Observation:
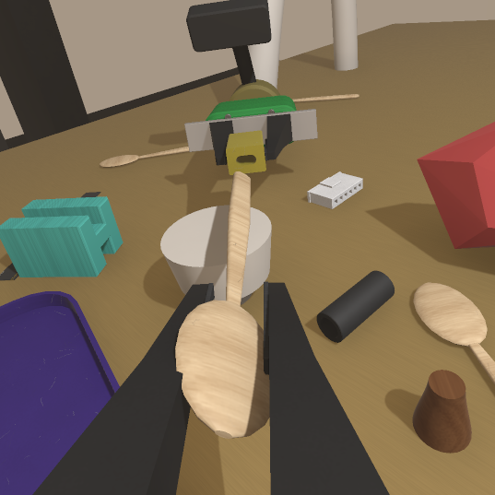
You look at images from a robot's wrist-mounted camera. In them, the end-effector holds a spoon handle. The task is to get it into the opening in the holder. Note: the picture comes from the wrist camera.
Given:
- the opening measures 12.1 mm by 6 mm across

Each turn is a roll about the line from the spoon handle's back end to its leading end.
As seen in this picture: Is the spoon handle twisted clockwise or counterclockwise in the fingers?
clockwise

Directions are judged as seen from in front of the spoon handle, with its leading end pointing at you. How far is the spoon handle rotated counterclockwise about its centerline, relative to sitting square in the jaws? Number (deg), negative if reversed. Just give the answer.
+30.7

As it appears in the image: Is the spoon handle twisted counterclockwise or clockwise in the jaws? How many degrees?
clockwise, 30.7 degrees
